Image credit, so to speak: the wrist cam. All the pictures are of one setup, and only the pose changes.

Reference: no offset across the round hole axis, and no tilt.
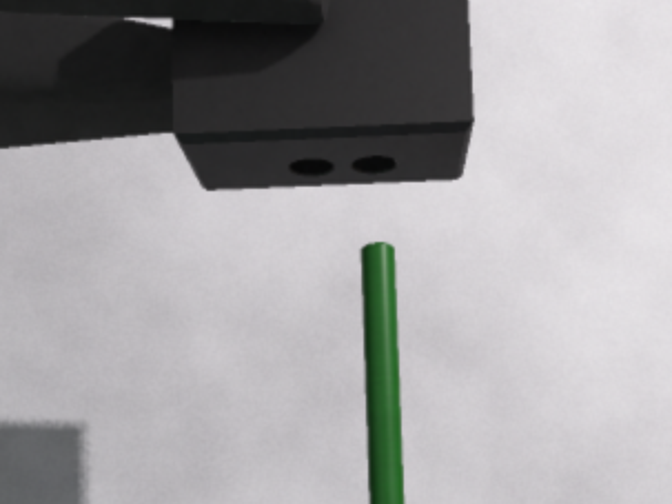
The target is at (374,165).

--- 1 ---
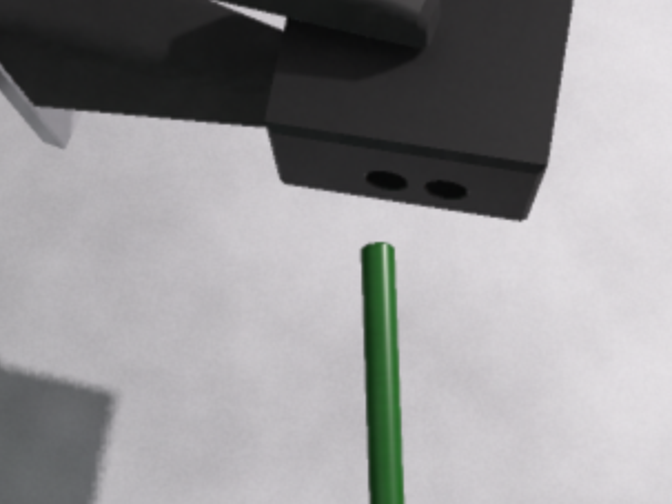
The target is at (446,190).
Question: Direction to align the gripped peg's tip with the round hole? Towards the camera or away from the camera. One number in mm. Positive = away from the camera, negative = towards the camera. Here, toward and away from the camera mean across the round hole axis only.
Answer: 5

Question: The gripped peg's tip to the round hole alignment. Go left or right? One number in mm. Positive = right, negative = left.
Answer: 8
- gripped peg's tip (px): (377,246)
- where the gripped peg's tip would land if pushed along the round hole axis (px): (392,164)
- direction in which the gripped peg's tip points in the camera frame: [-0.03, -0.99, 0.11]

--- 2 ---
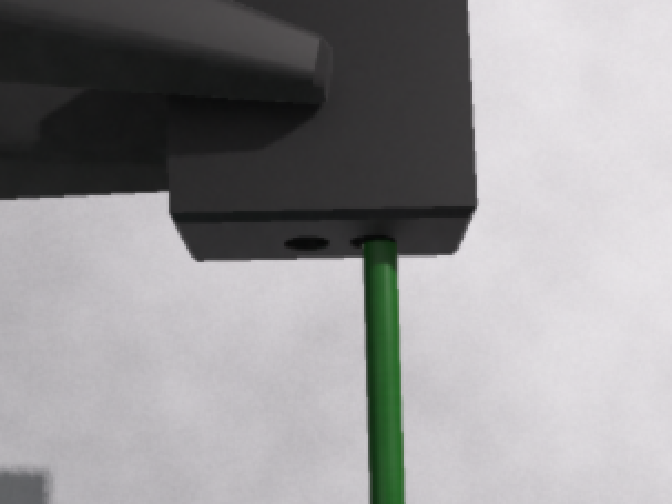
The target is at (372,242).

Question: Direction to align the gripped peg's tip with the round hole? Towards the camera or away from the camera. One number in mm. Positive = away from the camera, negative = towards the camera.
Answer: 2

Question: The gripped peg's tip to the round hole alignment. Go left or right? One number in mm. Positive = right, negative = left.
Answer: -1
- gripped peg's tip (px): (379,242)
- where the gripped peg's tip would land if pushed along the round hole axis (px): (379,237)
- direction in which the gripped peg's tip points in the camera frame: [-0.03, -1.00, 0.04]
